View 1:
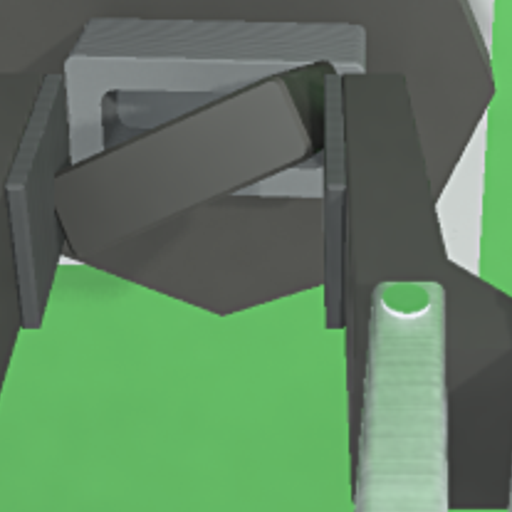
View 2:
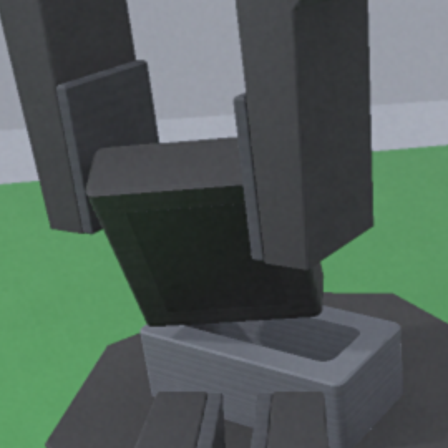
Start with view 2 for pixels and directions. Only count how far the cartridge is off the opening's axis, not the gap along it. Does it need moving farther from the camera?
No.

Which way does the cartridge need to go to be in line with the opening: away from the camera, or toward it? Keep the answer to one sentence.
It needs to go toward the camera.

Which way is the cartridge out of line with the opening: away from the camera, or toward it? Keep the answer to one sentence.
It is out of line away from the camera.

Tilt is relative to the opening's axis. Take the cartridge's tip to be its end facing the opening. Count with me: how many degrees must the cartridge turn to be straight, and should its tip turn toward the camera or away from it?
22 degrees, toward the camera.

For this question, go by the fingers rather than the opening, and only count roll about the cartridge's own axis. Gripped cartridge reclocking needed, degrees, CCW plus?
-24°

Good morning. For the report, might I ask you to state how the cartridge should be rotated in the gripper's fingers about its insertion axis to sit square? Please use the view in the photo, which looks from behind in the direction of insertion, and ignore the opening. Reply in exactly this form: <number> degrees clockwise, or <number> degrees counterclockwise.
24 degrees clockwise

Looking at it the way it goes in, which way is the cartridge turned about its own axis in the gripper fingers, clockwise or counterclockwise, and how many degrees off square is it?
24° counterclockwise

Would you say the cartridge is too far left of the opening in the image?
Yes

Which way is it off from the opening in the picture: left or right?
Left

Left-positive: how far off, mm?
5 mm

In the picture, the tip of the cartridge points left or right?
right

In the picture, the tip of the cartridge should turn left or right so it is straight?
left

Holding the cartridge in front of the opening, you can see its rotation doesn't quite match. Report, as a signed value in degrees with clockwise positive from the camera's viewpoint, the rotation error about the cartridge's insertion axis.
-27 degrees

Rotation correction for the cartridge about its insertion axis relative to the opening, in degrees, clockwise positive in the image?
+27

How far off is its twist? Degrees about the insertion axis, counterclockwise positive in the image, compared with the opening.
+27
